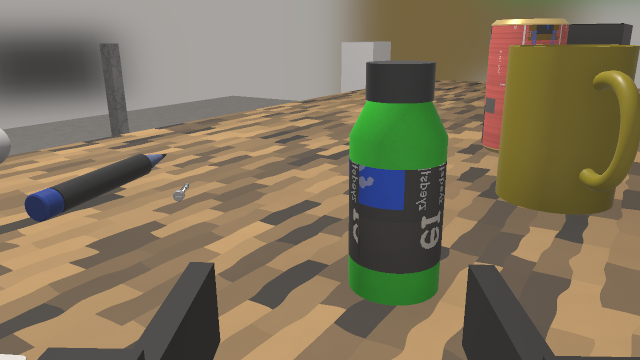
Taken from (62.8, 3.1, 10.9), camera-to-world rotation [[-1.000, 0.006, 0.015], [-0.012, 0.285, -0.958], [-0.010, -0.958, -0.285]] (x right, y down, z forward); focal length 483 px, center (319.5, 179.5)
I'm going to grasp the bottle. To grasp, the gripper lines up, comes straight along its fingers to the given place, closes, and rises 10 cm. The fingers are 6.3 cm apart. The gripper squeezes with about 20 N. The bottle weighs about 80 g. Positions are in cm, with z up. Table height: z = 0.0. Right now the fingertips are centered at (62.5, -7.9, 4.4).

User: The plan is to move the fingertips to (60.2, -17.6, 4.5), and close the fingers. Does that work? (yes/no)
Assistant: yes

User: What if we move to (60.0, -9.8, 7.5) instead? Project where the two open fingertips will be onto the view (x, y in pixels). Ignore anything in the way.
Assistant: (317, 165) and (548, 165)

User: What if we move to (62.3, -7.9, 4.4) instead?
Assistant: (225, 300) and (472, 303)

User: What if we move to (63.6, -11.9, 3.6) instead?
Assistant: (212, 260) and (397, 262)

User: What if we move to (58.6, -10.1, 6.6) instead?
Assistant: (364, 192) and (587, 193)

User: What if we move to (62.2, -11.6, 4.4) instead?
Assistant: (250, 242) and (442, 244)

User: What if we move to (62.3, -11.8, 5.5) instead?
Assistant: (247, 210) and (440, 211)

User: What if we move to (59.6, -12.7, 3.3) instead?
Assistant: (330, 257) and (509, 258)
